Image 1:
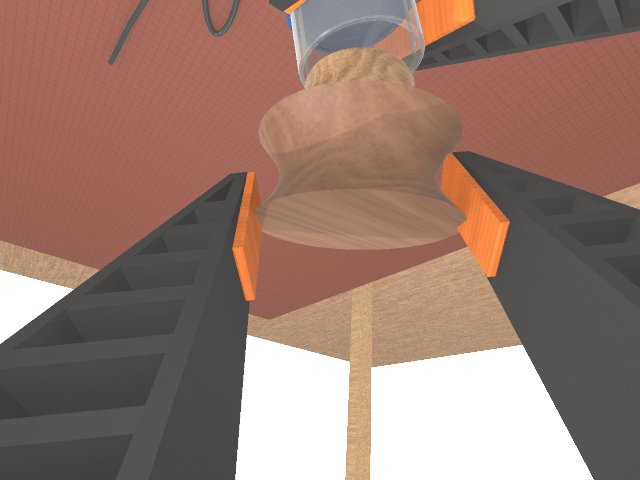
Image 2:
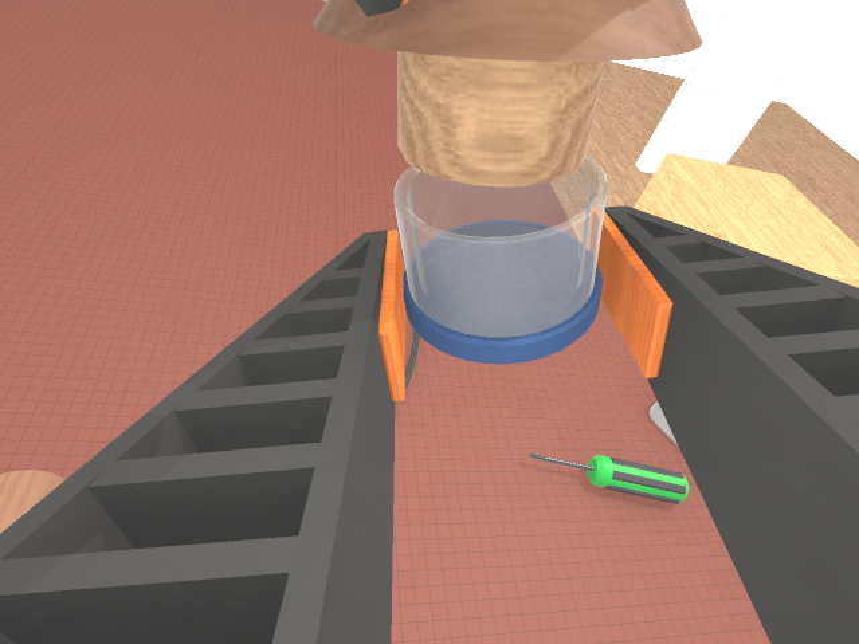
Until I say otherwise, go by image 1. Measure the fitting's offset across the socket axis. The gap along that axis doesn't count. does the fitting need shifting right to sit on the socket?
yes

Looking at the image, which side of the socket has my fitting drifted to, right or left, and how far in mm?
Left, 2 mm

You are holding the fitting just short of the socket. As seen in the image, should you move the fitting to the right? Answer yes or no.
Yes

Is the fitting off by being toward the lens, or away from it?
Away from the lens, 2 mm.

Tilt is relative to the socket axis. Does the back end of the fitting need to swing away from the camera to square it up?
Yes

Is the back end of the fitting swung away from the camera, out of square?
No

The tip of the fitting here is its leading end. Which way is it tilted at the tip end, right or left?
right

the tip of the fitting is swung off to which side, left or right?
right

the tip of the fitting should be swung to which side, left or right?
left
